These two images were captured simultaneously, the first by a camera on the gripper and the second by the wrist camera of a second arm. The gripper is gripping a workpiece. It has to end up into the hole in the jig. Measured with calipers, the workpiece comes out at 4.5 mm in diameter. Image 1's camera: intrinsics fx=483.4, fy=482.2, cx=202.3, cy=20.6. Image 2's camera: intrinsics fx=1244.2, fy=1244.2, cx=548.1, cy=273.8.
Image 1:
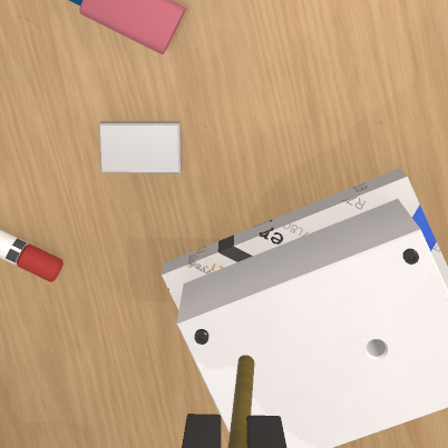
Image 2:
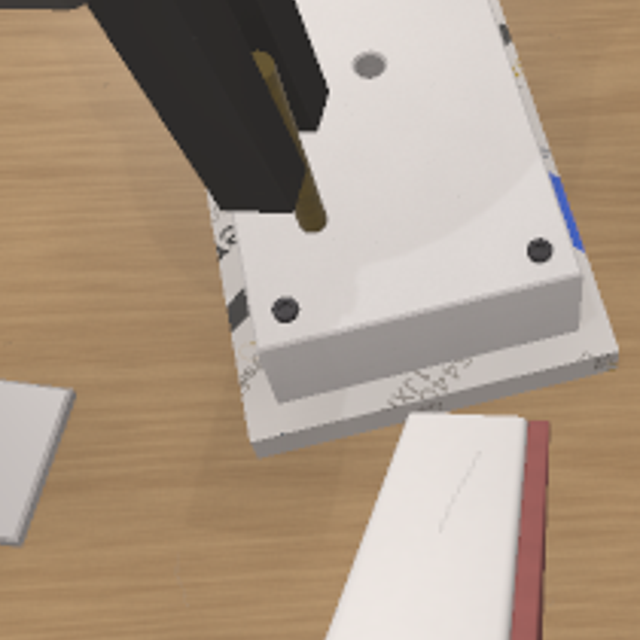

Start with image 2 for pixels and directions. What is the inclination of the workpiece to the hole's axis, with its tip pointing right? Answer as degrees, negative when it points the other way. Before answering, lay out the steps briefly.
Tip at [313, 220]
10 mm back along its center line: [301, 188]
If it were straight, that would be at [302, 183]
The difference has a component of 2.4 px left
At about 7.01 px/mm, that's 2.4 / 7.01 = 0.3 mm
Its back end leans asin(0.3 / 10) = 2° that way, so its tip points right
=> 2
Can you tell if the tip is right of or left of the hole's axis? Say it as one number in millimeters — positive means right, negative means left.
-14.1
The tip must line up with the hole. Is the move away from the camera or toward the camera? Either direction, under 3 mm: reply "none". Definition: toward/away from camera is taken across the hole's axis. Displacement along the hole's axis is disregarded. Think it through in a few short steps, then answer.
Image 2: tip at [313, 220], hole at [369, 64]
Image 1: tip at [246, 362], hole at [376, 349]
Let g be the gap along the axis, d the offset away from image 2's camera, and s the offset to the right in image 2
s ≈ -14.1 mm
In image 2 it looks -21.8 mm out along the axis: 0.65 g + 0.76 d + 0.04 s = -21.8
In image 1 it looks -34.1 mm across the axis (right is positive): 1.0 d + 0.04 s = -34.1
Solving: g = 6.5 mm, d = -33.5 mm
=> away
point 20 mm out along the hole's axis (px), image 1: [400, 413]
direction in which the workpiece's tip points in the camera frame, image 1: [0.16, -0.09, 0.98]
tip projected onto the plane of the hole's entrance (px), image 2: [319, 243]
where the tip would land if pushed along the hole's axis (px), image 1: [245, 344]
